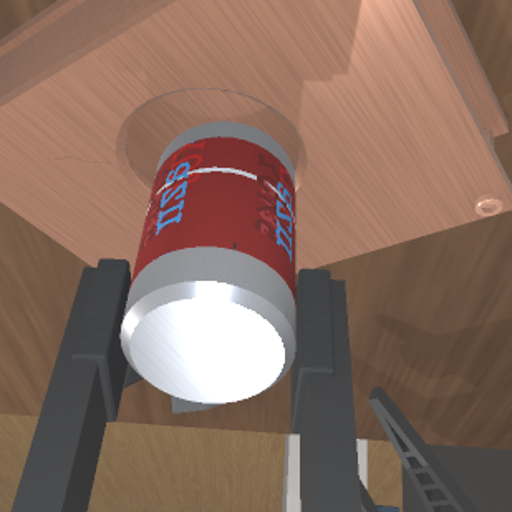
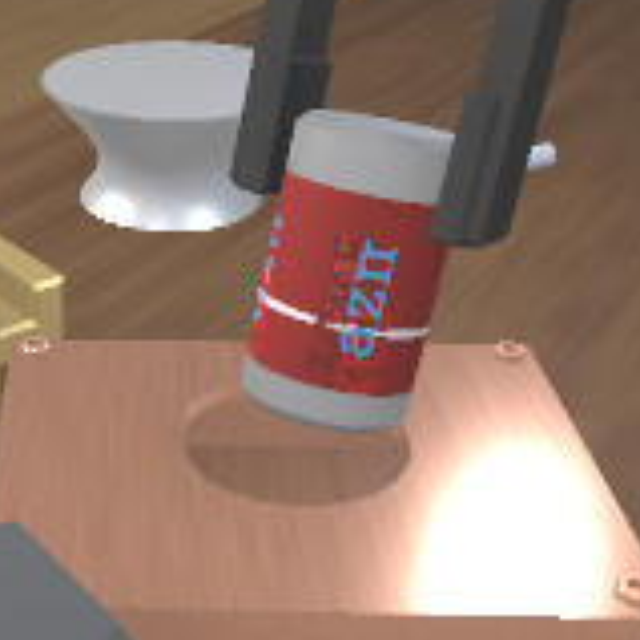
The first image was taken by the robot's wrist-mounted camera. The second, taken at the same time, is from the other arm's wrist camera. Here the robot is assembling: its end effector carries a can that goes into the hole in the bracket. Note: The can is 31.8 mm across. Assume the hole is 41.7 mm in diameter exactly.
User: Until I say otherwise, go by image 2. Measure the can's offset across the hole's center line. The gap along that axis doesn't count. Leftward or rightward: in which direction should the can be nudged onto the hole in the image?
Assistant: Leftward

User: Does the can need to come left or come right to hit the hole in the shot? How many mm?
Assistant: Left, 5.0 mm

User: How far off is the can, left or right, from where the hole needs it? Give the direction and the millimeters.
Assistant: 5.0 mm right

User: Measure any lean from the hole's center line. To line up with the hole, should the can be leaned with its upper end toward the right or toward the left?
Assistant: Its upper end should be leaned toward the left.

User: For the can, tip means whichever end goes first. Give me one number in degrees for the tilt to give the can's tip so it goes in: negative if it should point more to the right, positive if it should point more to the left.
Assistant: -7°

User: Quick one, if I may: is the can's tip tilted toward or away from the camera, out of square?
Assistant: Toward

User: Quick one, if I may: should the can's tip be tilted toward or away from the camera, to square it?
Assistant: Away

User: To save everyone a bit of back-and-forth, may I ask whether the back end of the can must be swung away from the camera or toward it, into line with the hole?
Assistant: Toward
